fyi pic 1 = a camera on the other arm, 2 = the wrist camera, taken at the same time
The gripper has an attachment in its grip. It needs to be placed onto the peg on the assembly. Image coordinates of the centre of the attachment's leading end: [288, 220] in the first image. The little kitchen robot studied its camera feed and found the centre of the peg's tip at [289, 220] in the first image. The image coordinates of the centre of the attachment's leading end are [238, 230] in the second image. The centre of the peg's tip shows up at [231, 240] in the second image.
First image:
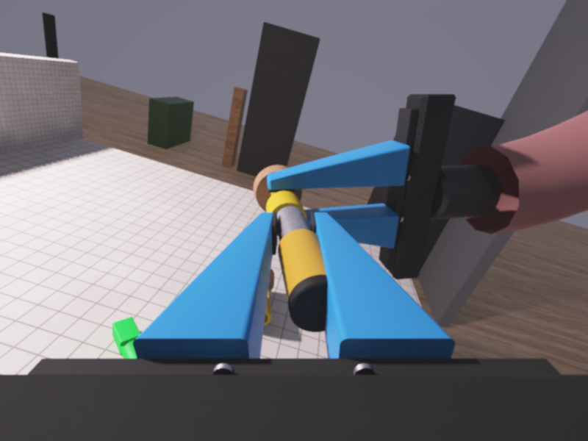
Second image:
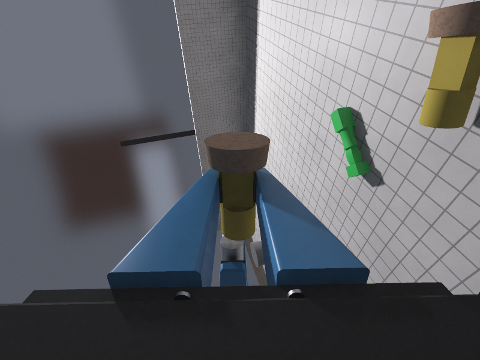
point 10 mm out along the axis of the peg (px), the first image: [287, 213]
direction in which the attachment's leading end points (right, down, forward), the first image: [0.15, 0.40, -0.90]
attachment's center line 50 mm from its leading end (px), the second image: [237, 168]
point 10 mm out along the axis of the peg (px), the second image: [231, 230]
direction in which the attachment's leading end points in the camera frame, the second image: [0.01, 0.90, 0.43]
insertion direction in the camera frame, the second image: [0.01, 0.90, 0.43]
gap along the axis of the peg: 10.4 mm
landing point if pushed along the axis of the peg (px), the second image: [238, 241]
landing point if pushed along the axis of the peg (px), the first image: [290, 227]
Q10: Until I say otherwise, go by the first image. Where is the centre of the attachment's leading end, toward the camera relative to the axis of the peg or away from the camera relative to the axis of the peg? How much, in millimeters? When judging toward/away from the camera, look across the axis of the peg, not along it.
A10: away, 5.0 mm
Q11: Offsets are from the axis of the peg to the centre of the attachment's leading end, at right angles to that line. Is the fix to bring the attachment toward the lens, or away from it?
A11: Toward the lens, 5.0 mm.
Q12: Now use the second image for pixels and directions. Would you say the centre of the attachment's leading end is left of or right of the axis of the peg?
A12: right
